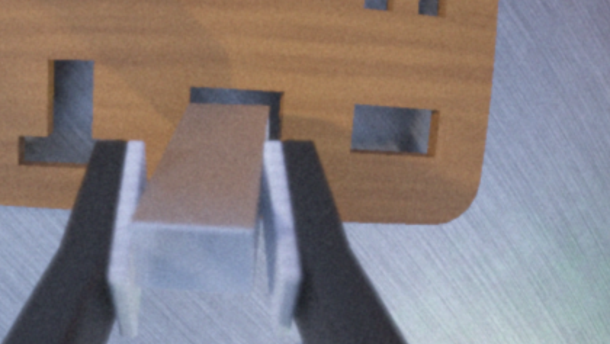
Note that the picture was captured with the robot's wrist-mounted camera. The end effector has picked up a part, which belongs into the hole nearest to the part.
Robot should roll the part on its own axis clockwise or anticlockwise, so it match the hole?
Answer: clockwise

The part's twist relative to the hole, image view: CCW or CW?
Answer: CCW

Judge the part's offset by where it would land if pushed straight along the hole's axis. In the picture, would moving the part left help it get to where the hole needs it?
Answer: No

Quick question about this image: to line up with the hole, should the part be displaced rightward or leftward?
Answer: It should be displaced rightward.

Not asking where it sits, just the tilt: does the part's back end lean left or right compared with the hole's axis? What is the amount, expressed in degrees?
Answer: 8 deg left

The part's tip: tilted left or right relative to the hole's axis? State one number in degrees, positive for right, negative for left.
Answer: 8

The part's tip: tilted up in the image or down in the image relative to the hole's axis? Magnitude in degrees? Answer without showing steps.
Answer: 12 deg up

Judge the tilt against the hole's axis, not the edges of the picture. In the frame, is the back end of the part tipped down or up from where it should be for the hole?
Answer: down
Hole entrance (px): (235,121)
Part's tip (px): (229,127)
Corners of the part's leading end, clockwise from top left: (189,102), (269,105), (267,152), (190,149)
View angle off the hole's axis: 9 deg
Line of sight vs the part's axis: 21 deg
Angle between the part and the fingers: 18 deg
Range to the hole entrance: 12.9 cm

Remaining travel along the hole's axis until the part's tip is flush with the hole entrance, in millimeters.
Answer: Unclear when looking along the axis: about 1 to 15 mm. A side view would settle it.
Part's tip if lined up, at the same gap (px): (236,124)
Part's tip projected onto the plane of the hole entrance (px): (228,124)
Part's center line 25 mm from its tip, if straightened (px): (235,149)
